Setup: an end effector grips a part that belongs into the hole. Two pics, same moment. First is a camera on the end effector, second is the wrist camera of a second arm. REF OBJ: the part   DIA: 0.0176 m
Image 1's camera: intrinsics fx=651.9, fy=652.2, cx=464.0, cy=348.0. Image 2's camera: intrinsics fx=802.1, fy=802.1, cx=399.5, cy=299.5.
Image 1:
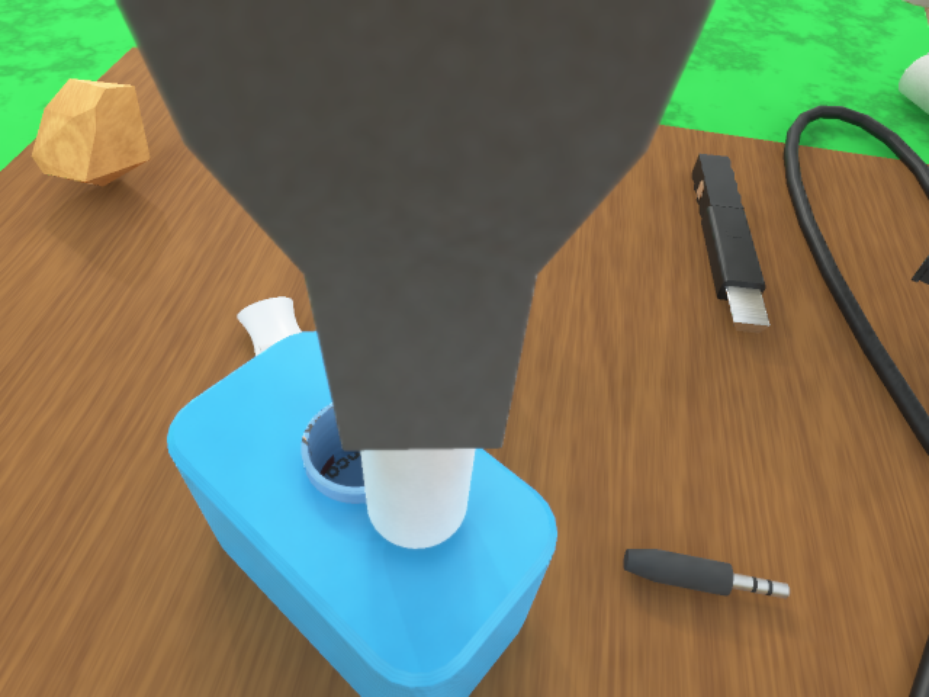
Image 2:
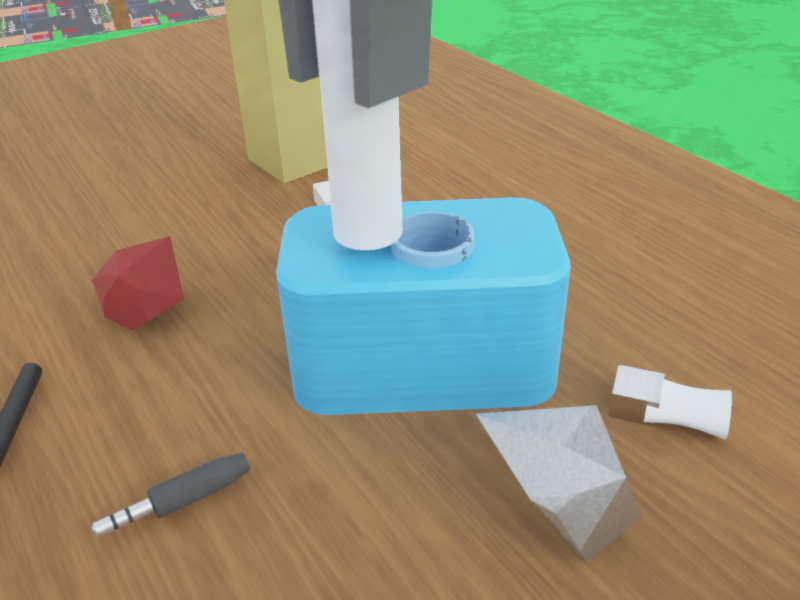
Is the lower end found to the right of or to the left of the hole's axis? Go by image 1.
right

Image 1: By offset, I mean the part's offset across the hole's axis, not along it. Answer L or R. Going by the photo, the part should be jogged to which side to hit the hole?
L

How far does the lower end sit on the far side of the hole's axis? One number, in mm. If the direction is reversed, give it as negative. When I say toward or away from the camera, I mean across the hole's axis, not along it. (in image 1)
-13.1

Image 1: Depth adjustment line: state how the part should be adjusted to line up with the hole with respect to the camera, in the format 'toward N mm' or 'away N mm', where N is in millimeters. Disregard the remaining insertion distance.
away 13.1 mm
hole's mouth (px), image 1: (358, 441)
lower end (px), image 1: (417, 500)
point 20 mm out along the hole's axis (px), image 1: (351, 376)
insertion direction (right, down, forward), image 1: [-0.06, 0.63, 0.77]
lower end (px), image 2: (367, 231)
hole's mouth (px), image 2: (432, 231)
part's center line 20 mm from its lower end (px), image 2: (363, 160)
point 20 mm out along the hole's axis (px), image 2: (431, 160)
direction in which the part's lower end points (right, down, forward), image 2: [0.03, 0.80, 0.59]
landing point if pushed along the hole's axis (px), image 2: (367, 231)
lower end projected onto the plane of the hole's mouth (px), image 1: (417, 500)

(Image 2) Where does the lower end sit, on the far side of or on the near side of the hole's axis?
far side

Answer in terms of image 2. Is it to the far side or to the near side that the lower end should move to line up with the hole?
near side
